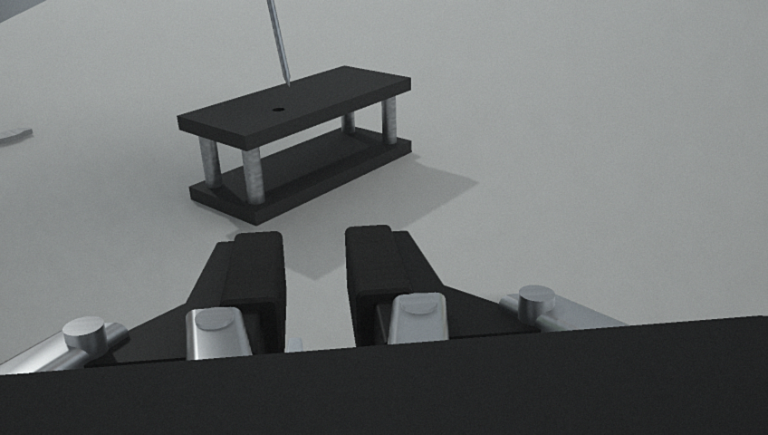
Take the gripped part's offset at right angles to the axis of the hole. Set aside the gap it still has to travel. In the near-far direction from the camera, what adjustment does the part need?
Move it farther from the camera.

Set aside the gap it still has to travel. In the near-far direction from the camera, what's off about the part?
It's too near the camera.

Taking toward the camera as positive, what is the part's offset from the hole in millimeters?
5.0 mm

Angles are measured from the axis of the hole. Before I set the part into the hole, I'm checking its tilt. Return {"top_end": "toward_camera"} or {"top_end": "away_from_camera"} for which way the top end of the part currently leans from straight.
{"top_end": "away_from_camera"}

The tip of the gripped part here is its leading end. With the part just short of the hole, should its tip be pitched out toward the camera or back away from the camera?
Back away from the camera

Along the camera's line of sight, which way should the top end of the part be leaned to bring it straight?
Toward the camera

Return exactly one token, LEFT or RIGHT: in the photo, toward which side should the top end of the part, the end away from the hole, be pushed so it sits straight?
RIGHT

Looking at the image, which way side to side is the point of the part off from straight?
Right

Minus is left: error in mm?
3.6 mm

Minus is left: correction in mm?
-3.6 mm
